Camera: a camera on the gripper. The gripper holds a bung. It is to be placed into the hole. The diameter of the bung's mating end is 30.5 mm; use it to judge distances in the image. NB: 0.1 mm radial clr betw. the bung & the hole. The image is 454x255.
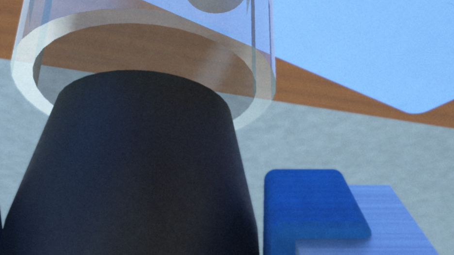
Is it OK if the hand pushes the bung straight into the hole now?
Yes. It's lined up and straight, so push it straight in.
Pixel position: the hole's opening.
[147, 89]
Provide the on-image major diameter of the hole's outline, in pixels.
224 px
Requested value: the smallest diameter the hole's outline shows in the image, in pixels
111 px
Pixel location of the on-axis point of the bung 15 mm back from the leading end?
[136, 221]
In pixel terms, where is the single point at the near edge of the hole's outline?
[152, 24]
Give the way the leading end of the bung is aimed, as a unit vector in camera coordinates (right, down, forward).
[0.00, -0.90, 0.44]
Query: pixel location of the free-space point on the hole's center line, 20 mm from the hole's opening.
[136, 228]
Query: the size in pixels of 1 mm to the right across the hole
7.2
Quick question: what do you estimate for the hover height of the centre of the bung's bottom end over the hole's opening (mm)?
4.1 mm
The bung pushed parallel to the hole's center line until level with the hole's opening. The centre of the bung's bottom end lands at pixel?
[147, 89]
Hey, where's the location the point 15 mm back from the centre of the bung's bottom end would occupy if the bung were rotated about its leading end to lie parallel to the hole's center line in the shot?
[136, 221]
